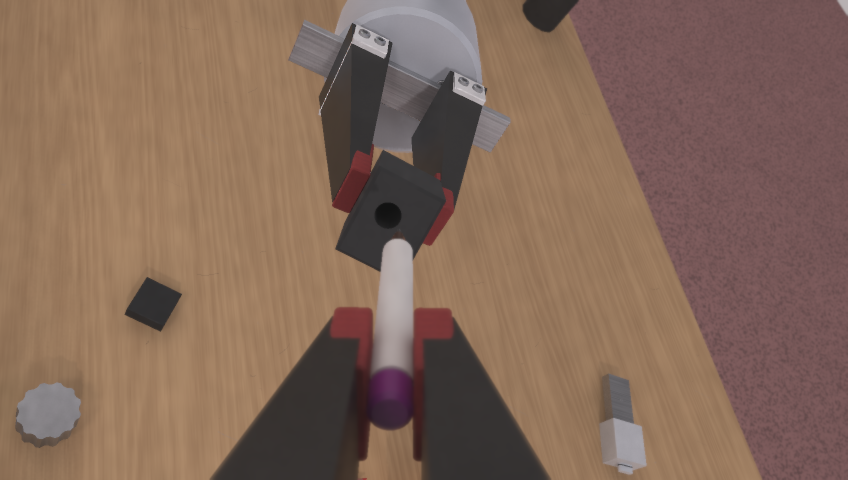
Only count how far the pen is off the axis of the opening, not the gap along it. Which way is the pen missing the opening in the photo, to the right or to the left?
It's missing it to the right.
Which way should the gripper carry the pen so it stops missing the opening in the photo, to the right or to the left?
It should carry it to the left.
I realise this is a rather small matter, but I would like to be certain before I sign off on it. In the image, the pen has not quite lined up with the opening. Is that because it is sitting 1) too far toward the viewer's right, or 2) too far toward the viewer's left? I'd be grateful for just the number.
1
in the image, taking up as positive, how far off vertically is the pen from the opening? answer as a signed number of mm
+1.8 mm
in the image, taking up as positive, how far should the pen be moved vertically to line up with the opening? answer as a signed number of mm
-1.8 mm
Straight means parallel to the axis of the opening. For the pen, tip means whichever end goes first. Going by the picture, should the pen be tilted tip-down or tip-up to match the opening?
tip-down
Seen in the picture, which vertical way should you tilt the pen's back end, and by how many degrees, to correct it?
Up, 6°
